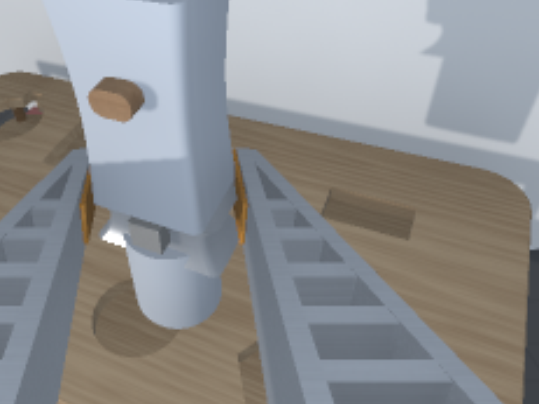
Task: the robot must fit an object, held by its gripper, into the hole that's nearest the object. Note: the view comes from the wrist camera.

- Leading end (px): [179, 293]
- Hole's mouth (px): [137, 314]

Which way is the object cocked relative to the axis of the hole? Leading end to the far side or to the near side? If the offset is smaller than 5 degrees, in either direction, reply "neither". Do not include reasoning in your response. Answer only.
neither
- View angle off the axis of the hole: 34 degrees
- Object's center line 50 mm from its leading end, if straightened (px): [154, 117]
